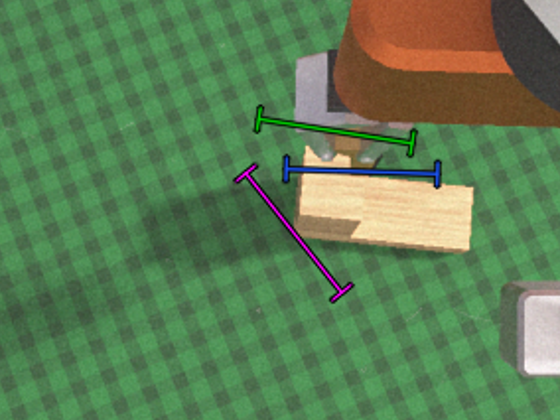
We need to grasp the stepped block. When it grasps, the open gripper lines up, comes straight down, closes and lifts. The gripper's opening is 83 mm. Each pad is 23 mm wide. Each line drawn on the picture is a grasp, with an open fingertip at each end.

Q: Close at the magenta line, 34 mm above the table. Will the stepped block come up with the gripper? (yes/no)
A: no
